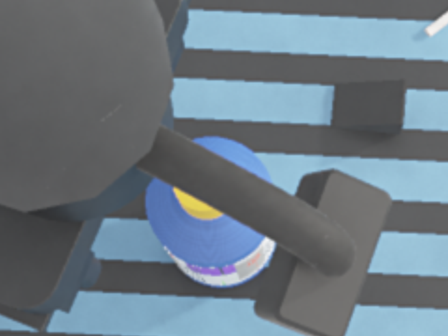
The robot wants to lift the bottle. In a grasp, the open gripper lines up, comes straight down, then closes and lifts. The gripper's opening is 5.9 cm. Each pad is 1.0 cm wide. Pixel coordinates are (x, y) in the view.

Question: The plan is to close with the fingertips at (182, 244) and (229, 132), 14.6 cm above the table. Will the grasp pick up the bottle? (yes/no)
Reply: yes
